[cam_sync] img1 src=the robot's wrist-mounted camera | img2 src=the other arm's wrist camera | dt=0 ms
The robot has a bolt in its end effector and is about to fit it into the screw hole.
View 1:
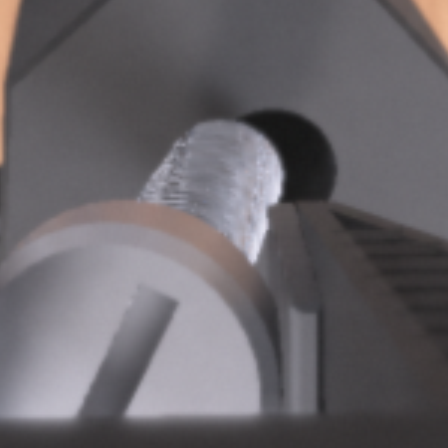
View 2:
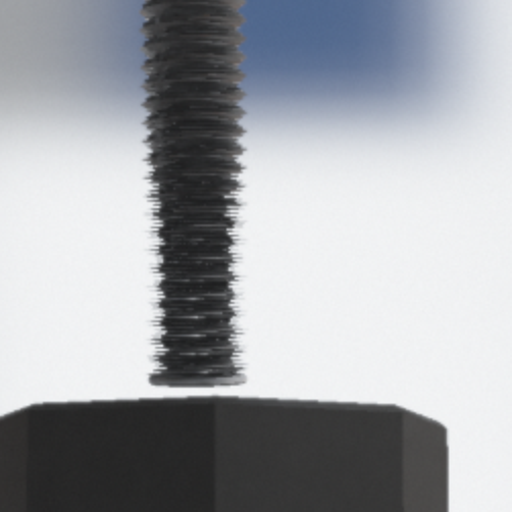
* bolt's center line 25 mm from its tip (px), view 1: [185, 249]
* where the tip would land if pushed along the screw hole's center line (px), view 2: [197, 418]

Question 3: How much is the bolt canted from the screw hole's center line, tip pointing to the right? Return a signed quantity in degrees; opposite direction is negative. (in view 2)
1.2

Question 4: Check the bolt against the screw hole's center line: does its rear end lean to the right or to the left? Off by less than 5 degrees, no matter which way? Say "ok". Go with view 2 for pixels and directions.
ok
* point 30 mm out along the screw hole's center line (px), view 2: [188, 123]
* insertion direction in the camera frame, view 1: [0.01, -0.14, 0.99]
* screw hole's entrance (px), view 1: [272, 171]
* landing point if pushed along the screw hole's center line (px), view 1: [222, 163]
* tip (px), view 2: [197, 383]
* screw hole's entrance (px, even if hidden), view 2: [186, 422]
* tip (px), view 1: [224, 175]

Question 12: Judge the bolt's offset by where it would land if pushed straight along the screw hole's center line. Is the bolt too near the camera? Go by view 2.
Yes
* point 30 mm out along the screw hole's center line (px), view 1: [307, 302]
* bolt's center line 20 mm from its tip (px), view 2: [194, 170]

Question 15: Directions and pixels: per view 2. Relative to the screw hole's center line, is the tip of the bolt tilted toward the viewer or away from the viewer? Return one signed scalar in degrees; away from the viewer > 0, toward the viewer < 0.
11.3
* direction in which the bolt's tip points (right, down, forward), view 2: [0.01, 0.99, 0.13]

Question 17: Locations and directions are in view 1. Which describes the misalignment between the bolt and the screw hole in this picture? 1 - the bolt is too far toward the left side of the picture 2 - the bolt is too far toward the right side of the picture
1

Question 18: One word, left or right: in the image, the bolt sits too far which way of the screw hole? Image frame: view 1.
left
